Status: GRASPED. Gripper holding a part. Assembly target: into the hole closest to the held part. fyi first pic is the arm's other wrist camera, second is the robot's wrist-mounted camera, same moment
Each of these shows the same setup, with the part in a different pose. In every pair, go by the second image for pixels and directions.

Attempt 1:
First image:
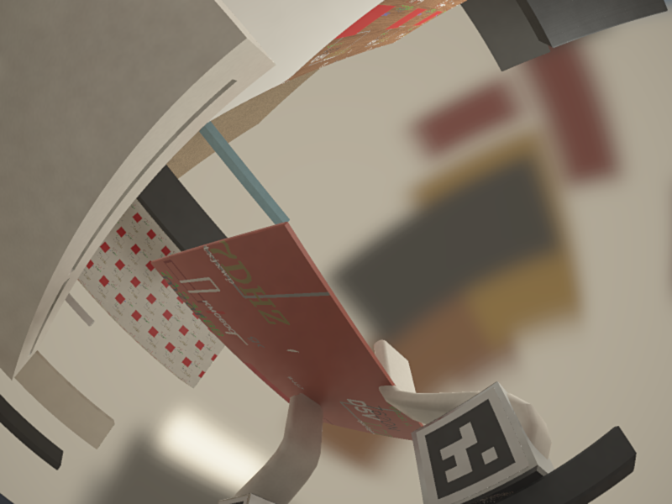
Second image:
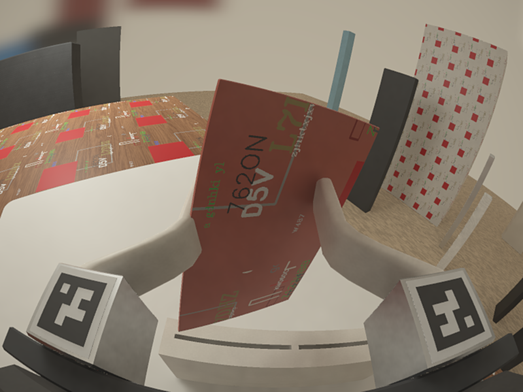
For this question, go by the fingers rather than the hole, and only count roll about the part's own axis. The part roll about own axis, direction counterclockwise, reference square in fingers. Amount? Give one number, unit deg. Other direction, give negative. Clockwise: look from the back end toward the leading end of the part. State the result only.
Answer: 31

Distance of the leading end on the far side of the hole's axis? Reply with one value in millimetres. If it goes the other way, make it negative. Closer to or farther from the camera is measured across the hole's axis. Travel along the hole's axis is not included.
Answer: 8

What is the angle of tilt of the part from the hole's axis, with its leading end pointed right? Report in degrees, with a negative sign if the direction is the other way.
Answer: -8
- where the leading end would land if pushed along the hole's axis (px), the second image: (236,330)

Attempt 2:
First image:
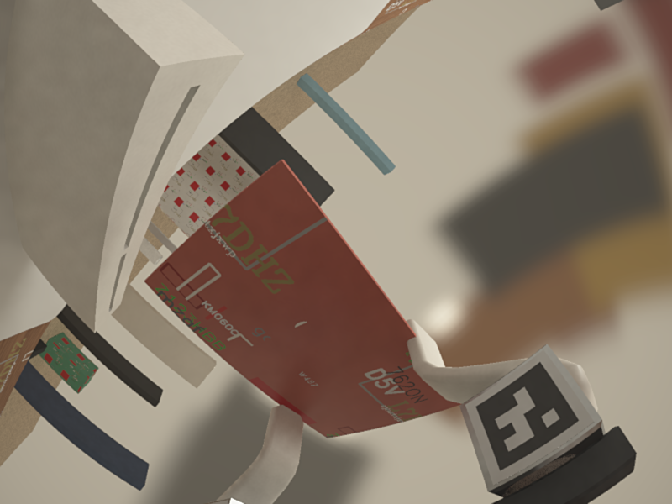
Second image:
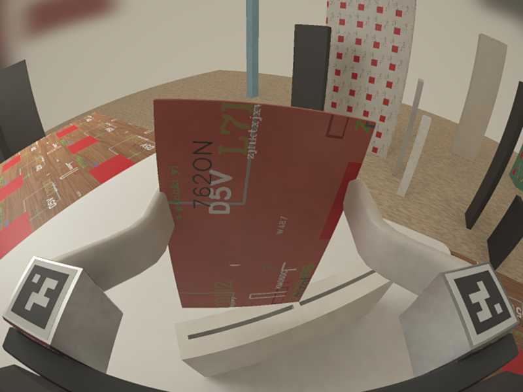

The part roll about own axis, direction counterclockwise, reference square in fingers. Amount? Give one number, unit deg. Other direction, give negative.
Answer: 10

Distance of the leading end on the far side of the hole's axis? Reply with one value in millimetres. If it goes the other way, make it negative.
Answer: 3

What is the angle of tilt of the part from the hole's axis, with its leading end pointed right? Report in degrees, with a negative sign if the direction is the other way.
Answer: -8
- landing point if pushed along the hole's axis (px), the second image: (244,317)

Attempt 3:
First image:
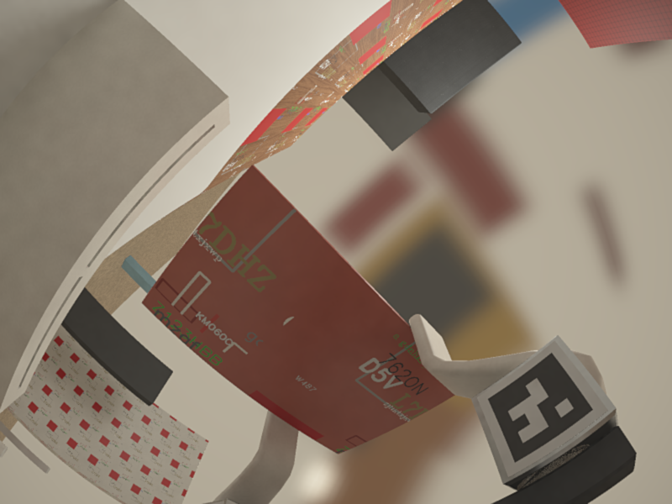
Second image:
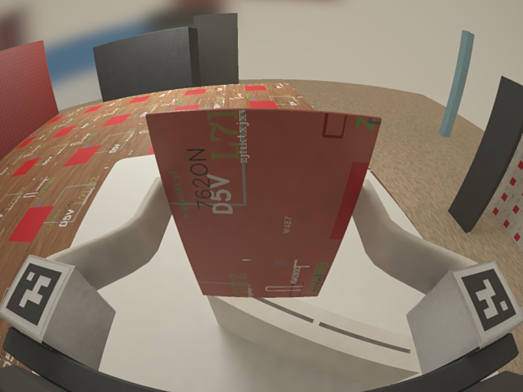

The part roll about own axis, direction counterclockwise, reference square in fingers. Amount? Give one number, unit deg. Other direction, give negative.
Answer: 0

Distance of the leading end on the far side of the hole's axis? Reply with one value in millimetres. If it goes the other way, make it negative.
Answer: -7

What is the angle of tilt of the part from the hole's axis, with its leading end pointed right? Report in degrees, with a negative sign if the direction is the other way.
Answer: 0
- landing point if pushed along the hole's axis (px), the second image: (260,312)
